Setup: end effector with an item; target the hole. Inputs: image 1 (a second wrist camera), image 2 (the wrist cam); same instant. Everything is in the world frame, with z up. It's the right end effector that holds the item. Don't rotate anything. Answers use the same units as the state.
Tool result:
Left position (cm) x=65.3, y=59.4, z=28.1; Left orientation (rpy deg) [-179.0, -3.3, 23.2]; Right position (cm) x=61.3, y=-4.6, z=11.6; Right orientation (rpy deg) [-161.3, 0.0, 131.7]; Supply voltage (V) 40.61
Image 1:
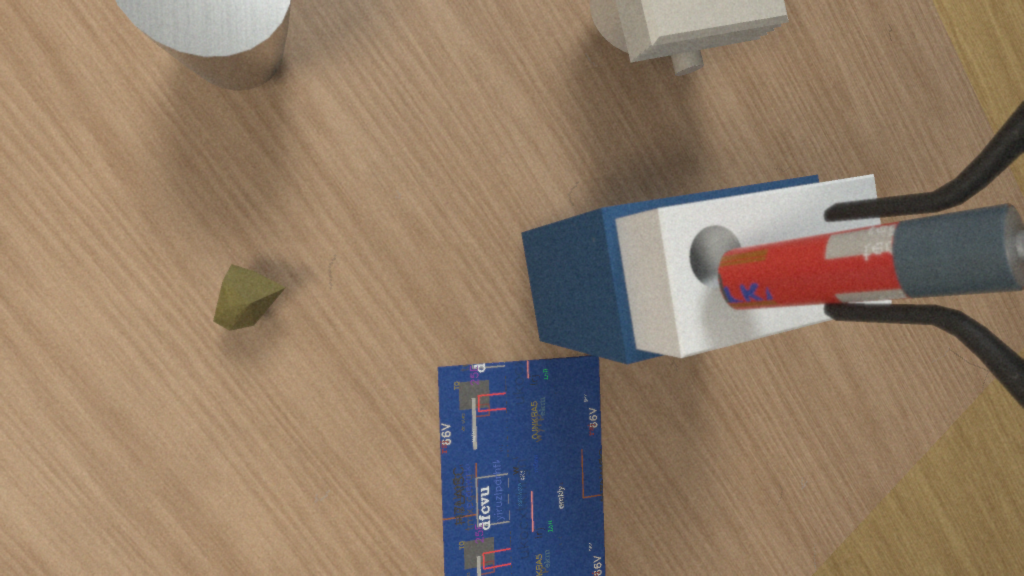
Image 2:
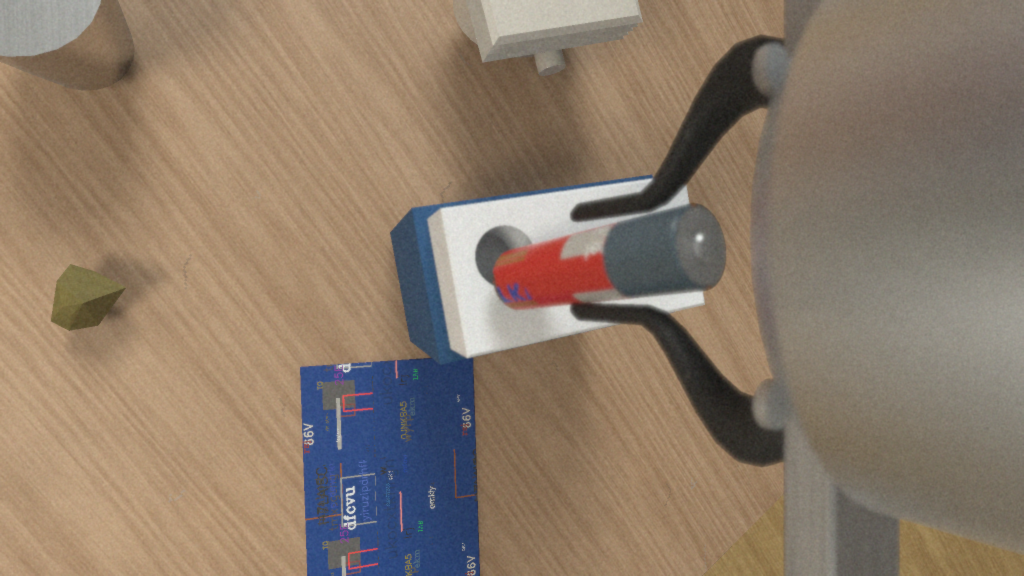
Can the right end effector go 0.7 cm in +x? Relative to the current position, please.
x=0.7, y=0.0, z=0.0
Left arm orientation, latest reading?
[-179.0, -3.3, 23.2]
